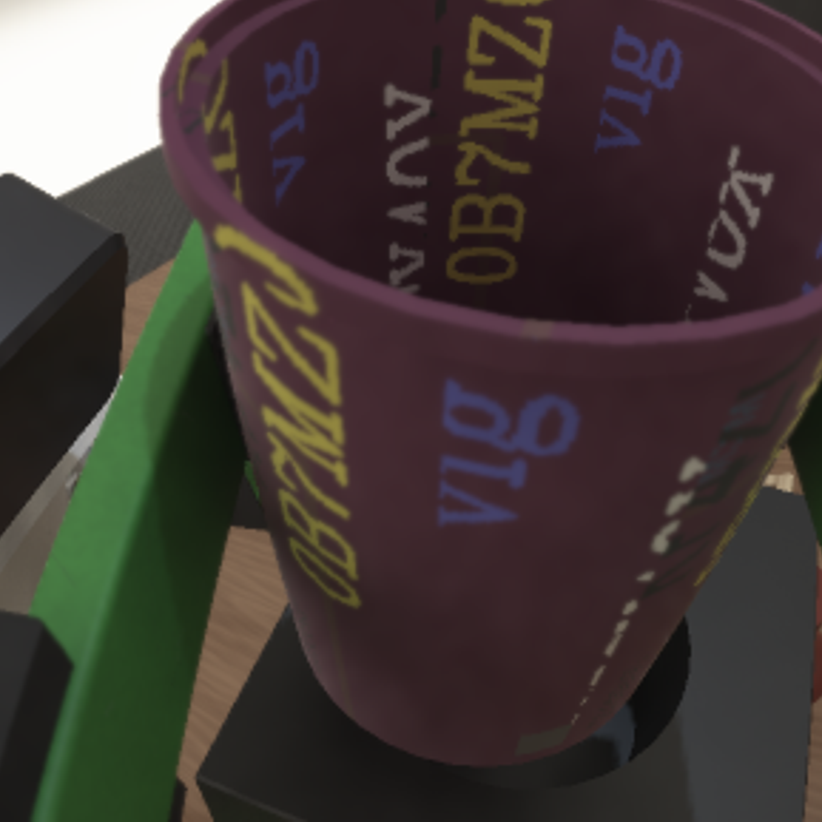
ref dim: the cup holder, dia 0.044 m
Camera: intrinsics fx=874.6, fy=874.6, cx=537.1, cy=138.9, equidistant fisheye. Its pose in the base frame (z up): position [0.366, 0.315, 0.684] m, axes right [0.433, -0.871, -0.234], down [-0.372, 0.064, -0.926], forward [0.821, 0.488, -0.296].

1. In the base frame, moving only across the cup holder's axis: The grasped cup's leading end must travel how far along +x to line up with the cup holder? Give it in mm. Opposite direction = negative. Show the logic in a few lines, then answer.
Move right ≈ 5.8 mm, along [0.20, -0.87, -0.45]
Move farther from the camera ≈ 5.4 mm, along [0.98, 0.18, 0.09]
x: 5.8 × 0.2 + 5.4 × 0.98 = 6.5 mm
=> 6.5
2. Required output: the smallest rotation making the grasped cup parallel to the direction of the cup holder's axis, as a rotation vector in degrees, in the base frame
[3, 2, 1]
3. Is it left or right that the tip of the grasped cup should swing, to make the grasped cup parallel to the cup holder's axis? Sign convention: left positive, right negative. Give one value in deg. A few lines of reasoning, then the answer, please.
Tip at (477, 601)
50 mm back along its center line: (528, 255)
If it were straight, that would be at (577, 253)
The difference has a component of 44.9 px left
At about 13.98 px/mm, that's 44.9 / 13.98 = 3.2 mm
Its rear end leans asin(3.2 / 50) = 4° that way, so its tip points right
=> 4
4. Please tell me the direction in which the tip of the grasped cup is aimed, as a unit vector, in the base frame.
[0.05, 0.41, -0.91]
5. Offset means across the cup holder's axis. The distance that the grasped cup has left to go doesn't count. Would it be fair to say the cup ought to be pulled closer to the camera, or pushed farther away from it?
pushed
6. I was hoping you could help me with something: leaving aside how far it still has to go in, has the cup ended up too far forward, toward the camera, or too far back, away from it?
forward
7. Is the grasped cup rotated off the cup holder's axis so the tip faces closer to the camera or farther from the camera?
Farther
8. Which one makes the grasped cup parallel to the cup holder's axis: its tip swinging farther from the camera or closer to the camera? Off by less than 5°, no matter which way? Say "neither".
neither
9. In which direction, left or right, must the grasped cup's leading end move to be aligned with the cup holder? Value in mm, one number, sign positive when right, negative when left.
5.8
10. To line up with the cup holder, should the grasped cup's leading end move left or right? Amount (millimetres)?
Right, 5.8 mm
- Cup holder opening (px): (521, 627)
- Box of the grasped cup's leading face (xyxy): [296, 464, 654, 765]
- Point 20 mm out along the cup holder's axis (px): (554, 543)
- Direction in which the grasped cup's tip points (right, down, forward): [-0.12, 0.85, 0.51]
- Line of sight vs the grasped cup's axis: 29°
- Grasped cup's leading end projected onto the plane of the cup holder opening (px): (463, 647)
